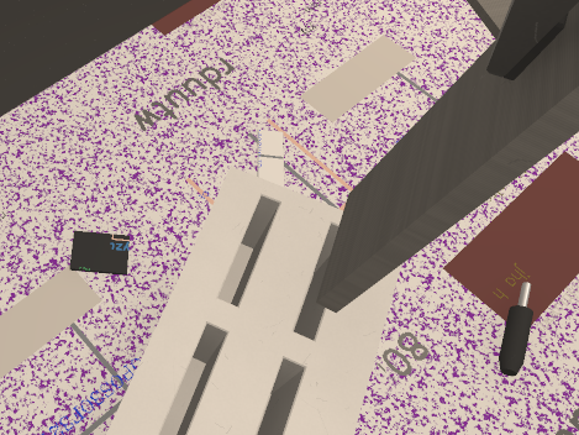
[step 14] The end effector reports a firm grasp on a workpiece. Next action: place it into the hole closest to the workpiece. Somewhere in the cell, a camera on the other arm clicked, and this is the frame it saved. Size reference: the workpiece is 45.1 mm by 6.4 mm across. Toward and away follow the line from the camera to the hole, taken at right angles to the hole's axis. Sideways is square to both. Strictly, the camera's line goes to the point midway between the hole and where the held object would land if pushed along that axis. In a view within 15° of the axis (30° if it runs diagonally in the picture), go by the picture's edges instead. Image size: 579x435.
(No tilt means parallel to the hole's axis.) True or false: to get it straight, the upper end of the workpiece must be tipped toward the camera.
True
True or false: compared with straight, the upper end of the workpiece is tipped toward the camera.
False
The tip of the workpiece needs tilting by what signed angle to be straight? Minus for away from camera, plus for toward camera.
-8°
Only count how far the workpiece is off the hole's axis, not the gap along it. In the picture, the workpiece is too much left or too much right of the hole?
Too much left
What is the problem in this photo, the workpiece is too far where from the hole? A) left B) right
A
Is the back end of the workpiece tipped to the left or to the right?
right
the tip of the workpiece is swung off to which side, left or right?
left
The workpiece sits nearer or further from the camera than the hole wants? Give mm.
Nearer, 3.0 mm.
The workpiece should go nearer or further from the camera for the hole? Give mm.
Further, 3.0 mm.
